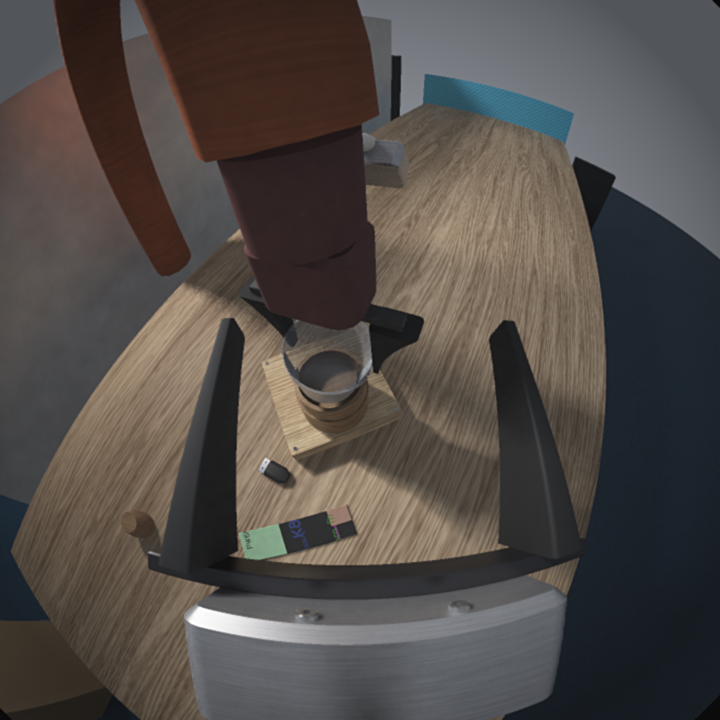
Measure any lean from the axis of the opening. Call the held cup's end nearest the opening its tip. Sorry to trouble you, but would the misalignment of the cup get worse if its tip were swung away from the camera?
Yes
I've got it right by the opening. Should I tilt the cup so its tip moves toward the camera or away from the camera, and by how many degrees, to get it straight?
Tip toward the camera, 6°
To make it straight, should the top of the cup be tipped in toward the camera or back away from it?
It should be tipped 6 degrees back away from the camera.
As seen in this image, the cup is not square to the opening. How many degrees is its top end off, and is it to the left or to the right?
6 degrees, to the right
